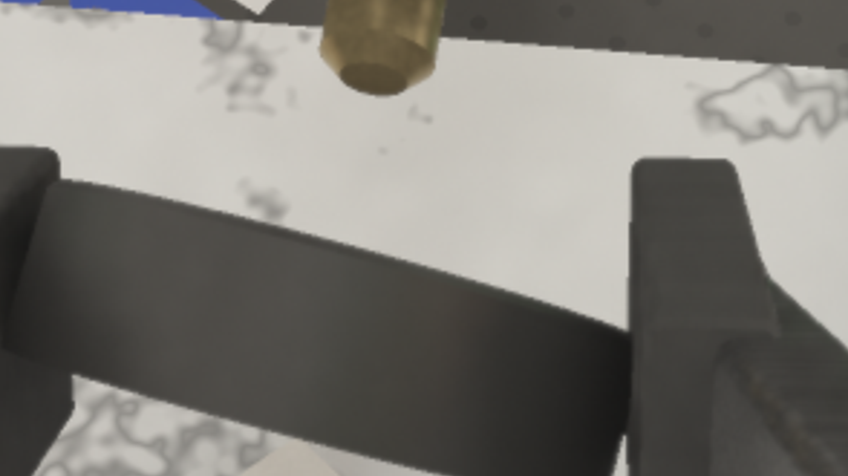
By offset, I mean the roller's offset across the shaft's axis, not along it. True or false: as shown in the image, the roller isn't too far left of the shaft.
True

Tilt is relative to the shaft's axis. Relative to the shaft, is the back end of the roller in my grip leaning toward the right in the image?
No

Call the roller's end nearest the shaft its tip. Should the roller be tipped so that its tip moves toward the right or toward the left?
Its tip should move toward the left.

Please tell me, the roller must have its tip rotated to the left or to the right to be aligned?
To the left.

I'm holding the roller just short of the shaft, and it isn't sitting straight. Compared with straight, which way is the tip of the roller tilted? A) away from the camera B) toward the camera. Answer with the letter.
B

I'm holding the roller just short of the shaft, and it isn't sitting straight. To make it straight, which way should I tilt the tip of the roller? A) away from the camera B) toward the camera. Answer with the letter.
A

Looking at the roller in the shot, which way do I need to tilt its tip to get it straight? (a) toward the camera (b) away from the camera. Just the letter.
b

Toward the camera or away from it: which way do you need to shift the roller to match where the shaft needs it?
Toward

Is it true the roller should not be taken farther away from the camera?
Yes
